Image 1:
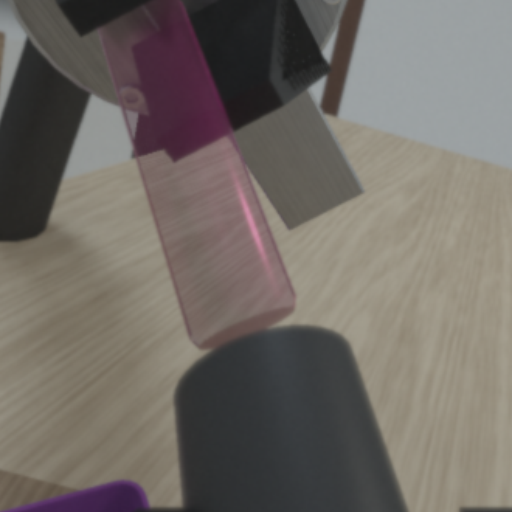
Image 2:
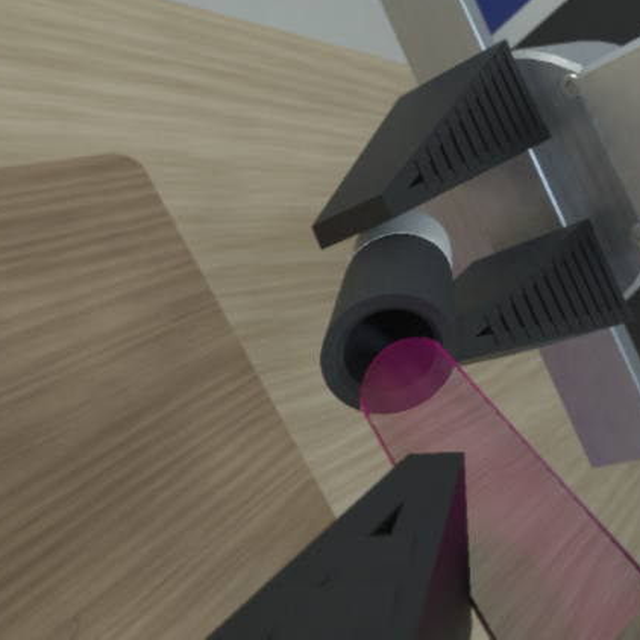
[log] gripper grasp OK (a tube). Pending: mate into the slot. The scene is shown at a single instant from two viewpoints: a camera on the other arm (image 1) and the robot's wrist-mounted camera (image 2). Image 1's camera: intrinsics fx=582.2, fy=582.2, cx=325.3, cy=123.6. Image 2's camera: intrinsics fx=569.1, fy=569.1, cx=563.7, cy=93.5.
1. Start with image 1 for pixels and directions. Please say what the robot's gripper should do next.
Swing the tube's rear end 7 deg right and 23 deg away from the camera, pivoting on its tip. Move the tube 1 mm right and 2 mm away from the camera. Then guide it straight in.
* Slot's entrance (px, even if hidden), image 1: [266, 380]
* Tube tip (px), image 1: [247, 328]
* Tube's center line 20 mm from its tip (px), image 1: [184, 144]
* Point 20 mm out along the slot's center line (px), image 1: [231, 215]
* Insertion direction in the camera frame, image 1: [0.28, 0.61, -0.75]
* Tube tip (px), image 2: [402, 377]
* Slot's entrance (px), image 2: [390, 354]
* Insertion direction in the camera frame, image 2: [-0.22, -0.16, 0.96]
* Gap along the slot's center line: 4 mm
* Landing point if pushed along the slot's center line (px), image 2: [404, 353]
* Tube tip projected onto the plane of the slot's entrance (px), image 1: [257, 373]
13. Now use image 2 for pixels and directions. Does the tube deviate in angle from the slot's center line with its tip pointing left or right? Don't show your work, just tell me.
Left
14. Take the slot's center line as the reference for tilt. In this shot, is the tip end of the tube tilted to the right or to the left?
It's tilted to the left.
